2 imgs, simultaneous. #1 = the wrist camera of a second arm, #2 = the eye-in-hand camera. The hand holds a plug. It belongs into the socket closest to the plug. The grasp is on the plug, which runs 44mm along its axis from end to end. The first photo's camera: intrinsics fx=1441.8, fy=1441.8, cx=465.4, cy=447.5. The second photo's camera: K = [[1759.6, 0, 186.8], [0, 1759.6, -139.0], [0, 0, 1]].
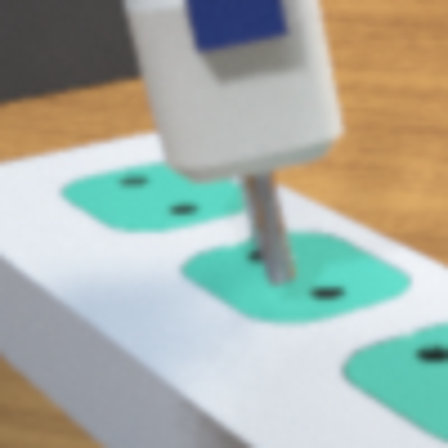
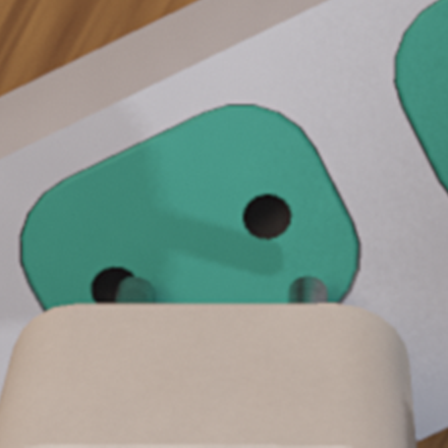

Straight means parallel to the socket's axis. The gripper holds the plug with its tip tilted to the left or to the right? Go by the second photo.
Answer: The tip is tilted to the right.
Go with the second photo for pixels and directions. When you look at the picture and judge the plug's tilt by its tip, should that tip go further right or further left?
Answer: The tip should go further left.
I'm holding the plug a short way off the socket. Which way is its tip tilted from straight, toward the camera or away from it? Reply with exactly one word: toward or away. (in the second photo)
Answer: toward
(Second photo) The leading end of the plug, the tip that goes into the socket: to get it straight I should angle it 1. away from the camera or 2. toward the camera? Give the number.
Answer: 1
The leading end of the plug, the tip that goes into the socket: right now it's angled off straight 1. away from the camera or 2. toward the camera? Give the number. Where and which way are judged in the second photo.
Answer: 2
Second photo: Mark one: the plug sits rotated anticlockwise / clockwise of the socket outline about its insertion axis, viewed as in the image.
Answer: clockwise
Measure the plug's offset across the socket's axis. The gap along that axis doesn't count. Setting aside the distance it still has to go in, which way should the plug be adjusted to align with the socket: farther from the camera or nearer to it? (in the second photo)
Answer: Nearer
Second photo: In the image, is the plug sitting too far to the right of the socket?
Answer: Yes
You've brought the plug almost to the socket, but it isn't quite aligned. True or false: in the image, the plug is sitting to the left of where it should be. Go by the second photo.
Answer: False
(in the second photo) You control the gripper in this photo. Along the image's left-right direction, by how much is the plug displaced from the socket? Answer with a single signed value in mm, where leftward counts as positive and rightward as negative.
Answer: -3.0 mm
